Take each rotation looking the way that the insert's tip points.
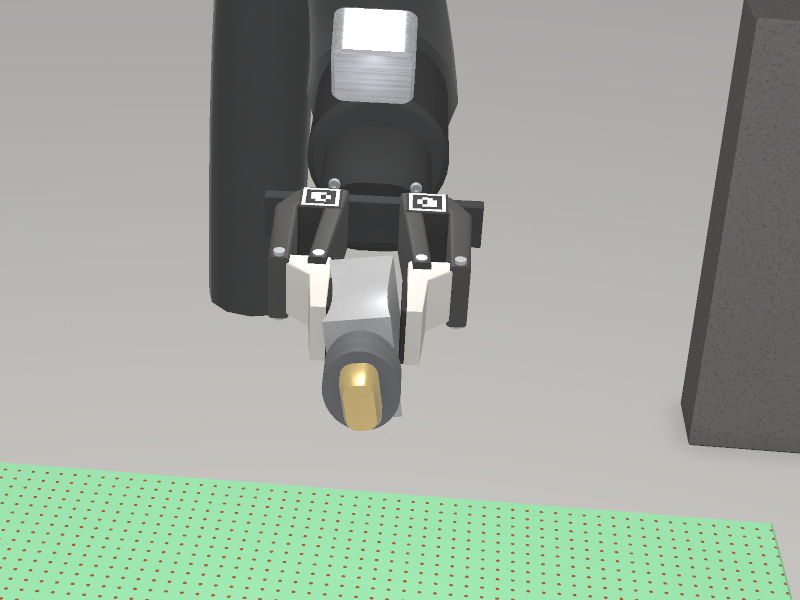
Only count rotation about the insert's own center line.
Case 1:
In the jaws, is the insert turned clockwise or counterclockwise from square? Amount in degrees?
clockwise, 8.4°
